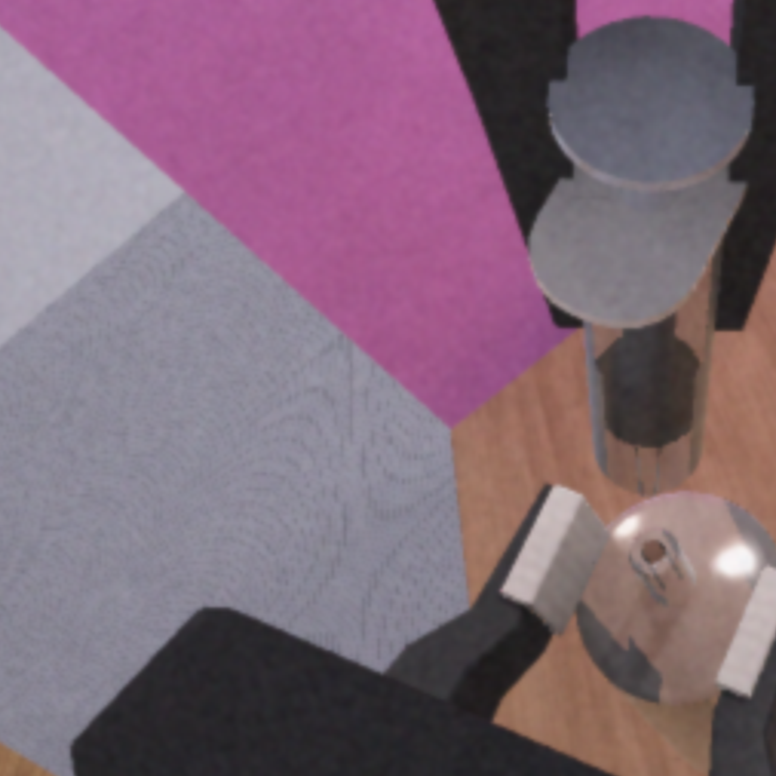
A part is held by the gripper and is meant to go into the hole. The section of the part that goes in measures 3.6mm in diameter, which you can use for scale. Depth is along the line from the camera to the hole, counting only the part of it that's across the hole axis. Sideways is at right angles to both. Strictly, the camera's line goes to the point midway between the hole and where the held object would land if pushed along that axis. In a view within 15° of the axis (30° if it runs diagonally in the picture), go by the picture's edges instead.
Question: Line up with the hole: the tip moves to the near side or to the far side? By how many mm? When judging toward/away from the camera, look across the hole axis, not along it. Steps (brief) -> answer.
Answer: Tip at (648, 489), hole at (653, 551)
Gap along the axis ≈ 16.9 mm
Pushed straight in, it lands at (669, 526)
Its miss has a component of 12.7 px to the far side
Scale that way ≈ 5.84 px/mm
Offset = 12.7 / 5.84 = 2.2 mm
Answer: near side, 2.2 mm

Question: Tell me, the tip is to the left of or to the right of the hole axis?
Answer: right
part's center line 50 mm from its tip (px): (649, 340)
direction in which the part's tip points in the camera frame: [-0.04, 0.49, 0.87]
